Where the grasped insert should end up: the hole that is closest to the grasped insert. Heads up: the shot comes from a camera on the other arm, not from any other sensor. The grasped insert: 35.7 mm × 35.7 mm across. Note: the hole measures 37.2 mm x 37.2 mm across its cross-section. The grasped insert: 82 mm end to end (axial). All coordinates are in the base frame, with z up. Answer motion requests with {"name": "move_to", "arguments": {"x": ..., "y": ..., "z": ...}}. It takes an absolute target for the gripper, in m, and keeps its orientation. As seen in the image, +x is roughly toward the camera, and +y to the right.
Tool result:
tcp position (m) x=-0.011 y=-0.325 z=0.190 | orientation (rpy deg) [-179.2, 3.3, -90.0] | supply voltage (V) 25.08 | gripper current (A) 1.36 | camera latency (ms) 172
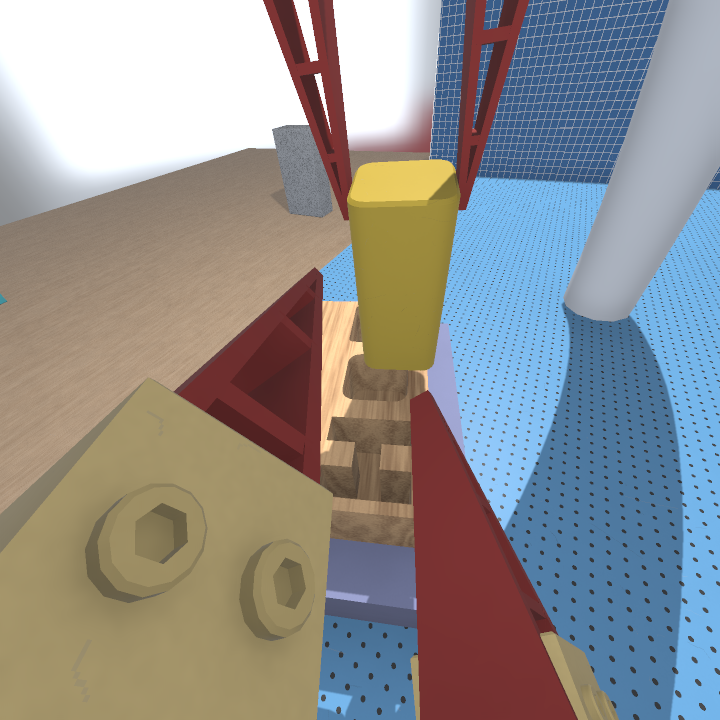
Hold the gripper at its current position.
{"name": "move_to", "arguments": {"x": -0.011, "y": -0.325, "z": 0.190}}
